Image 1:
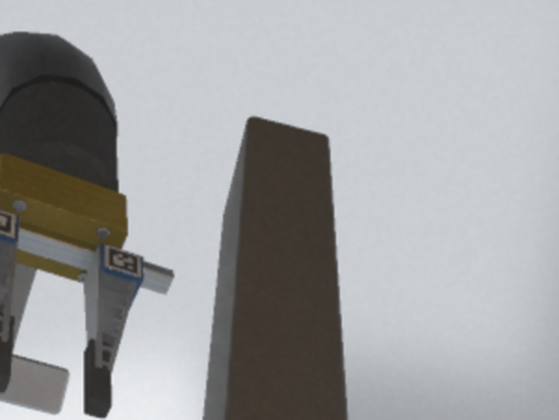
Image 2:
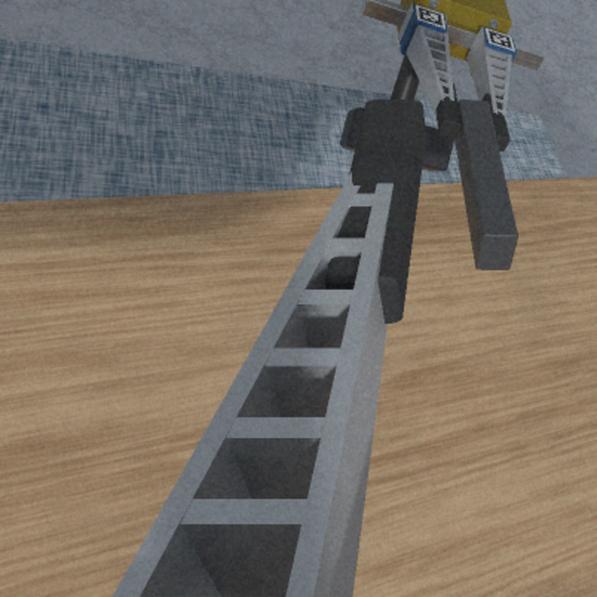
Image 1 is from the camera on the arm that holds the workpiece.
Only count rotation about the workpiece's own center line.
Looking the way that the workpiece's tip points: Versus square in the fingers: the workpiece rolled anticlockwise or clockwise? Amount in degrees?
clockwise, 14.3 deg
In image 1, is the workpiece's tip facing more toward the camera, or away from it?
away
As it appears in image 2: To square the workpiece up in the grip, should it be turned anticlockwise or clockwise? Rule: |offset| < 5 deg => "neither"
clockwise
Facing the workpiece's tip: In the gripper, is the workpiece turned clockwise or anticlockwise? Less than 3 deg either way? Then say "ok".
anticlockwise
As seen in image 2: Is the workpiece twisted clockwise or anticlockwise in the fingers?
anticlockwise
